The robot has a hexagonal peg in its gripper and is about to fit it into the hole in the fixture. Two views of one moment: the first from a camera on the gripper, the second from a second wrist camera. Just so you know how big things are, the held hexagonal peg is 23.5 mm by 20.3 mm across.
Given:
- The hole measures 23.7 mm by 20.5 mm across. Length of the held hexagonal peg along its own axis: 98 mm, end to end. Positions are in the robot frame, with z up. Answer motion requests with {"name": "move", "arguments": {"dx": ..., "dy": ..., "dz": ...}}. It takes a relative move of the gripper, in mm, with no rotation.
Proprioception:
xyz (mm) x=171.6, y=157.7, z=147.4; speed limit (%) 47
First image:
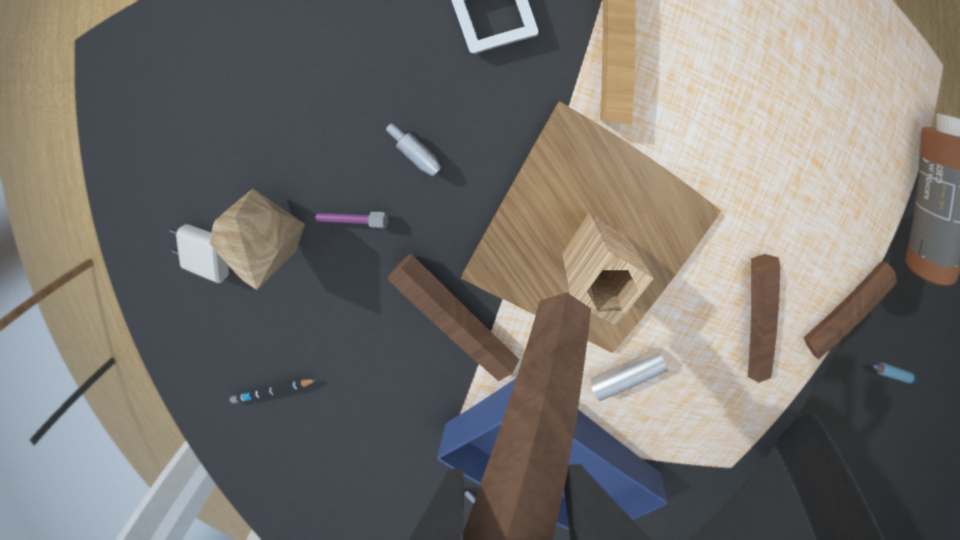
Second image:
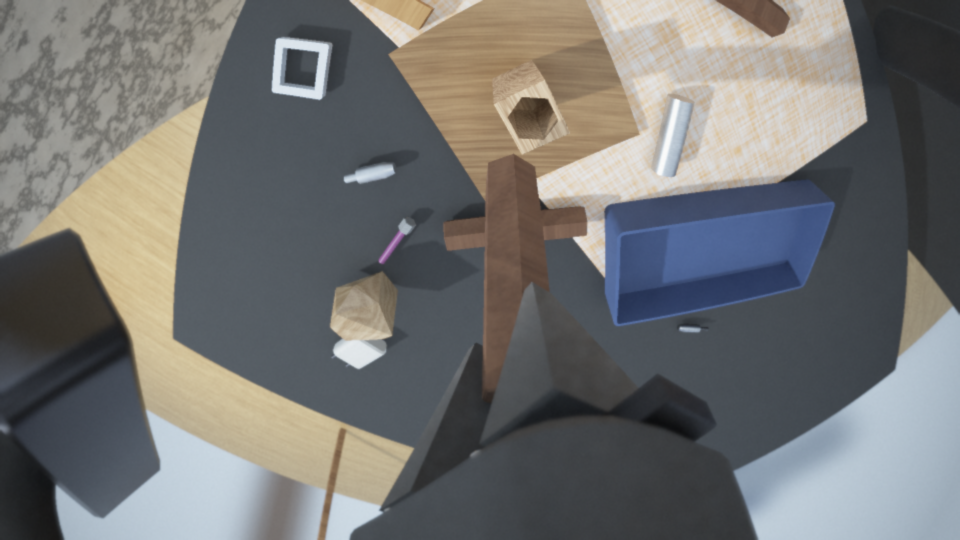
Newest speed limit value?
47%
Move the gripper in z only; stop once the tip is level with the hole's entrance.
{"name": "move", "arguments": {"dx": 0.0, "dy": 0.0, "dz": -16.8}}
